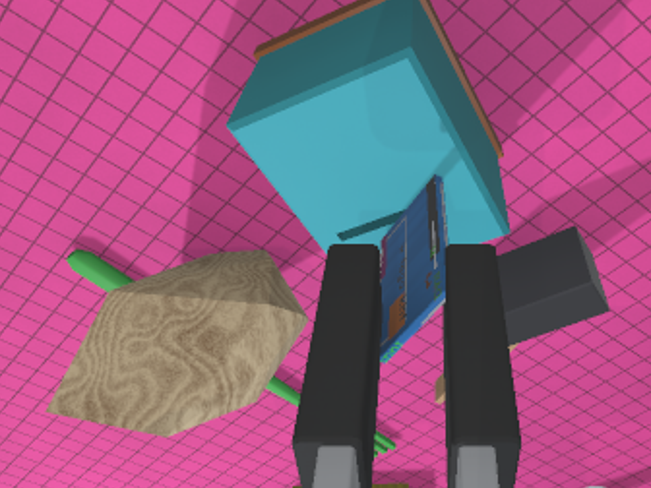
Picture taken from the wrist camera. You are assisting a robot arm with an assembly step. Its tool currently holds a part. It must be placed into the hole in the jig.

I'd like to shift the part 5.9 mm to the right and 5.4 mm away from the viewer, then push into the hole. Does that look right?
Not yet. That move goes the wrong way. Tilt the part's tail end 2° to the left, pivoting on its leading end. Roll it 33° clockwise, as seen from its tail end. Shift the part 5.9 mm to the left and 5.4 mm away from the viewer. Then push it straight in.
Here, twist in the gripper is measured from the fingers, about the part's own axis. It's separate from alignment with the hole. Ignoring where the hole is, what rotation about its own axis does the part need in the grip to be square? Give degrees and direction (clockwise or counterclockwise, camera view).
32° counterclockwise
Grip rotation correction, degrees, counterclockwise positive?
+32°
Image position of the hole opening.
[384, 221]
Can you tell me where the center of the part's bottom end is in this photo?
[410, 209]
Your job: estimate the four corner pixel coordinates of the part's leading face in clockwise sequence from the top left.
[434, 173], [442, 177], [388, 243], [380, 239]
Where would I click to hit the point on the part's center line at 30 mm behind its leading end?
[412, 320]
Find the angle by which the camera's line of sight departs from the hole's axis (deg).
43°
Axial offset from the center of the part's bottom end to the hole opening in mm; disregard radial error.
1.4 mm
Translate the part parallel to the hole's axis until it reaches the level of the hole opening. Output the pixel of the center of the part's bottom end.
[410, 205]
